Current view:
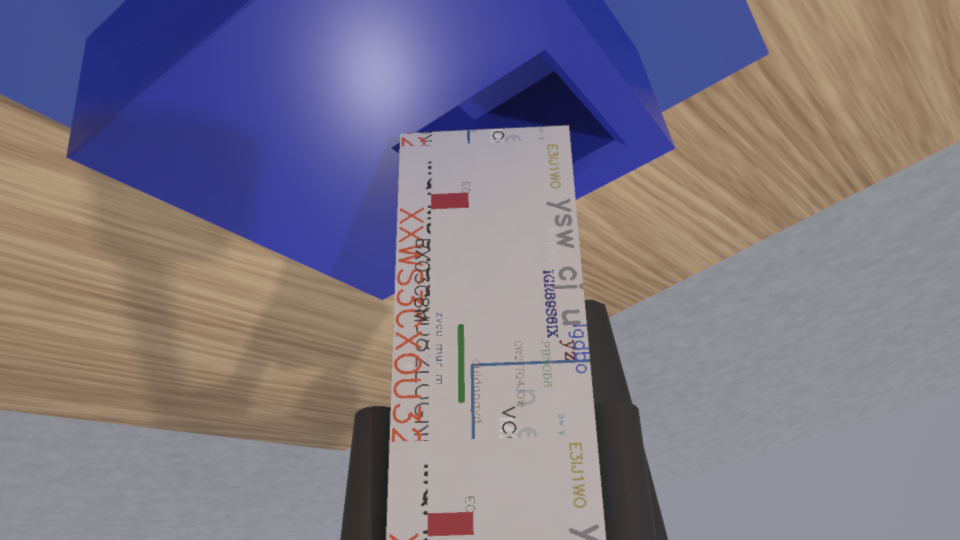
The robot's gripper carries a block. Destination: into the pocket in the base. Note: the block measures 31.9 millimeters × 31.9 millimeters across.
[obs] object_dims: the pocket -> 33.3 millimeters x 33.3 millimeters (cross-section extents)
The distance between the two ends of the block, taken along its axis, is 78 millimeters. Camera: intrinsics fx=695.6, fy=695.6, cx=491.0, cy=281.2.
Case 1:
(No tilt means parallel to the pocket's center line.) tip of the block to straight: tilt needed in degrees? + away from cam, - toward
+3.6°
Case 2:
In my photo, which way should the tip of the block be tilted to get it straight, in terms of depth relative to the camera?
Away from the camera
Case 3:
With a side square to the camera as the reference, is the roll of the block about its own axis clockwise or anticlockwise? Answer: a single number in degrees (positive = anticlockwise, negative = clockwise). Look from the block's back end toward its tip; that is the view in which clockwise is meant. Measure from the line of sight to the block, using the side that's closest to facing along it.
1.7
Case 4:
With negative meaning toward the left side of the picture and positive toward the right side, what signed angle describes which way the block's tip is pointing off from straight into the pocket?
+8.7°
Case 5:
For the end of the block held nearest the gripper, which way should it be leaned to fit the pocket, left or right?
right
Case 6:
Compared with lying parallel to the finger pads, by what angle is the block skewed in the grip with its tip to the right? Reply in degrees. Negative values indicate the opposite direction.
-0.9
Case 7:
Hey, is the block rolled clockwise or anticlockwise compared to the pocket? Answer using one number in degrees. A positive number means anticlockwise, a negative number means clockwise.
-31.5
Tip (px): (488,175)
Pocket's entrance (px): (514,147)
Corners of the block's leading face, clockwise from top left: (400,132), (568,124), (560,210), (422,216)
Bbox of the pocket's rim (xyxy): [404, 61, 617, 213]
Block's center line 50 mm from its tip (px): (494,409)
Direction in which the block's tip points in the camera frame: [-0.03, -0.91, 0.42]
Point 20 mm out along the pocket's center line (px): (533,223)
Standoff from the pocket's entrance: 6 mm
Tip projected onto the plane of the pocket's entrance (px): (483,154)
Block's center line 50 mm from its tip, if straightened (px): (534,399)
